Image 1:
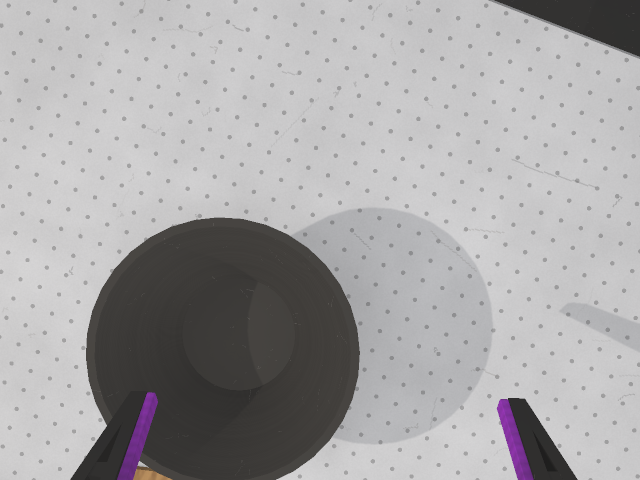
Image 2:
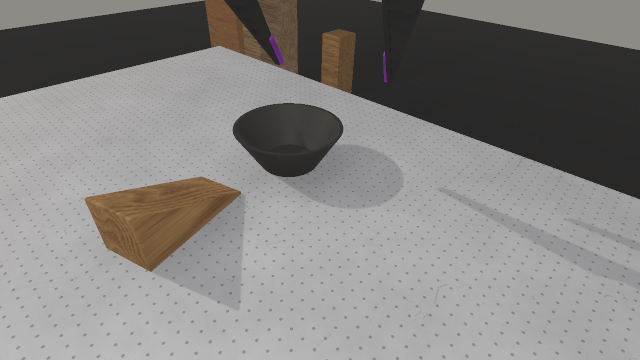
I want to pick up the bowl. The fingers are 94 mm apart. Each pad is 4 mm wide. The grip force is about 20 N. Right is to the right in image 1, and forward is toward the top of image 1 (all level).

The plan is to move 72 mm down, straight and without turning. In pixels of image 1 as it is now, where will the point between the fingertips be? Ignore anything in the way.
(327, 339)

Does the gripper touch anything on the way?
No
